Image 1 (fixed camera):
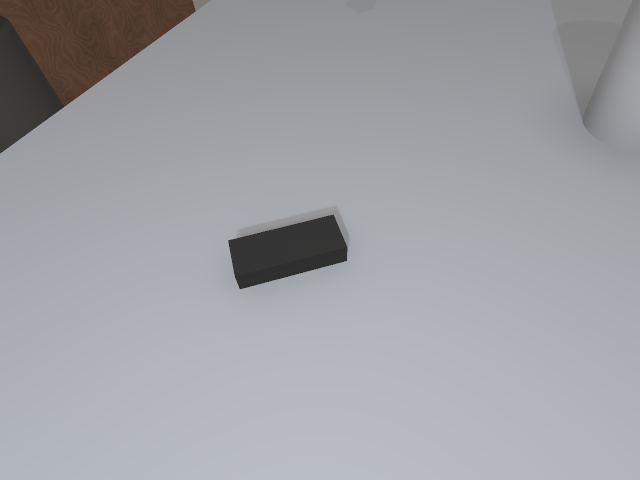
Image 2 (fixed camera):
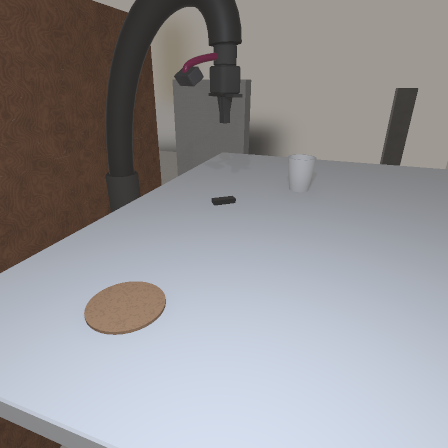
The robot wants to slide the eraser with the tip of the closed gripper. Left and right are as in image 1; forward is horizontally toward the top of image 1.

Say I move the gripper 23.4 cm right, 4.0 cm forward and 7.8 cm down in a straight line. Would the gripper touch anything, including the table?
No
